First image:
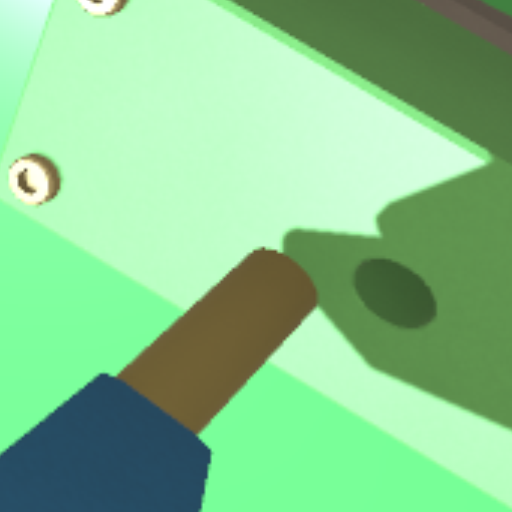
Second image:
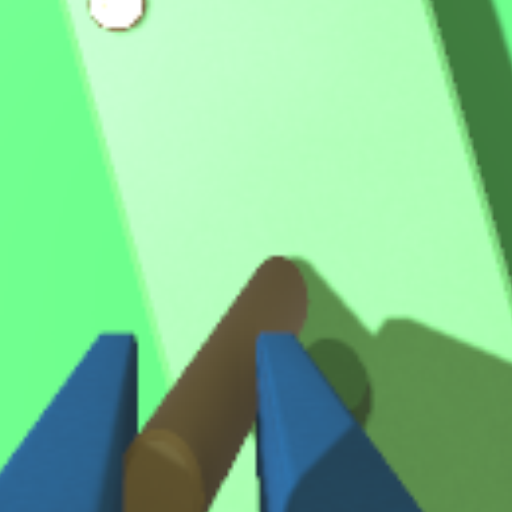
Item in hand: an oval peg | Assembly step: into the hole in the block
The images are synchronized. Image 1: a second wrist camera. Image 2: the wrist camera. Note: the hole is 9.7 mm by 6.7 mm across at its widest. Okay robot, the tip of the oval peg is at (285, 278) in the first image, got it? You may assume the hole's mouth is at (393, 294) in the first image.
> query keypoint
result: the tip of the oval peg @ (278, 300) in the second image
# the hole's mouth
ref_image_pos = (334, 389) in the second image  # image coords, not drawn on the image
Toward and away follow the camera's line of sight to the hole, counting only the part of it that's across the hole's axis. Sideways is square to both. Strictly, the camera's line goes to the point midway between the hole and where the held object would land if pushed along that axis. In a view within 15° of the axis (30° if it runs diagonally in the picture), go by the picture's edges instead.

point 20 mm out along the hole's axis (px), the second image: (335, 427)
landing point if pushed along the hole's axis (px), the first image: (303, 266)
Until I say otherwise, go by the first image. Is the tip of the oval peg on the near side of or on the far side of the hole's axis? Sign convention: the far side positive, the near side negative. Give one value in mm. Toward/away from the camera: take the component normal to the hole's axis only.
6.7
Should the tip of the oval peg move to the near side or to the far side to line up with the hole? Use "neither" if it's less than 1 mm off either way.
near side
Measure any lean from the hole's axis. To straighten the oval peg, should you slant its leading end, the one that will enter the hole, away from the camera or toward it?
away
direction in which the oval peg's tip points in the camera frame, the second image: [0.18, -0.10, 0.98]
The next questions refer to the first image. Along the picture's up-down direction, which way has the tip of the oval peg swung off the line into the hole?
Upward
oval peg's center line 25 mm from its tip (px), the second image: (237, 368)
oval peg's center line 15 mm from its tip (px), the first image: (215, 347)
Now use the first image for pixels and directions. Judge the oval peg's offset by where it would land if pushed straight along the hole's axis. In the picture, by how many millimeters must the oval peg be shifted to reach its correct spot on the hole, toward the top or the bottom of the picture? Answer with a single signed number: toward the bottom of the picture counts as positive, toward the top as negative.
+7.9 mm
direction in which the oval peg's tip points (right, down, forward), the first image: [0.23, -0.43, 0.87]
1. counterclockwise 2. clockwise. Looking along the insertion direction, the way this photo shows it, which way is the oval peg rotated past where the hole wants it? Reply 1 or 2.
2
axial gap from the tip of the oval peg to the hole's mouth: 4.1 mm
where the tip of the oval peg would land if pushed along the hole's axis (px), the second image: (280, 295)
